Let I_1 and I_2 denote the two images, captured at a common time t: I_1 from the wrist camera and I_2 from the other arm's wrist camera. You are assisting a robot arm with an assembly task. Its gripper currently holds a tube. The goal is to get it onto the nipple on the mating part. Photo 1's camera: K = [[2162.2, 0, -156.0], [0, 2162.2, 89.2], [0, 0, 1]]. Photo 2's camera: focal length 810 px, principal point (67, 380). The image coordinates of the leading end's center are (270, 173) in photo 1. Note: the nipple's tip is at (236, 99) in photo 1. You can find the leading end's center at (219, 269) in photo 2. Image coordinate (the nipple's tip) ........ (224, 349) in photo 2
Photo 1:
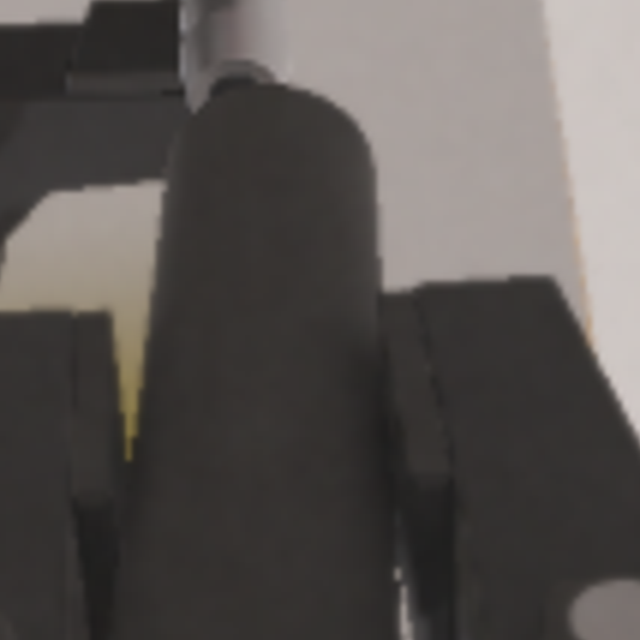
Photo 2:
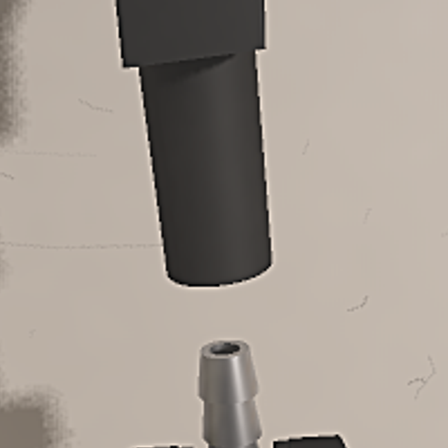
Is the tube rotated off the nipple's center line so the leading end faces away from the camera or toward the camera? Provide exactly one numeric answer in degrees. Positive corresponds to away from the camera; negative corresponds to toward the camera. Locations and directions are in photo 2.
2

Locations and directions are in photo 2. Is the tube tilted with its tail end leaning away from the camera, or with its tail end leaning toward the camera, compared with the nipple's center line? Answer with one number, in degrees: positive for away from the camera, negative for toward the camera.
-2

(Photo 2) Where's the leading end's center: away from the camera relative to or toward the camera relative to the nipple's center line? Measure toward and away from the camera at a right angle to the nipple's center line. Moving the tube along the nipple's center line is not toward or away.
away

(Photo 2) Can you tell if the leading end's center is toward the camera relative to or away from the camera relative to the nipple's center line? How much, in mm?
away, 2 mm

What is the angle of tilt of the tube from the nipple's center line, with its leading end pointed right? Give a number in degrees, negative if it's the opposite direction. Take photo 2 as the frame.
1
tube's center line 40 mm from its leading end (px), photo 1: (256, 582)
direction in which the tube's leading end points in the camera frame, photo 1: [0.19, -0.45, 0.87]
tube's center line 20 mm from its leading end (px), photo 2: (201, 104)
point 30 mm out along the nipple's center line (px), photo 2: (203, 105)
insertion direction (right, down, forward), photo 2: [0.16, 0.91, 0.39]
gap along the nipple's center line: 10 mm
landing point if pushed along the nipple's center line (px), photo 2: (225, 343)
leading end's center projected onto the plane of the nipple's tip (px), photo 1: (266, 99)
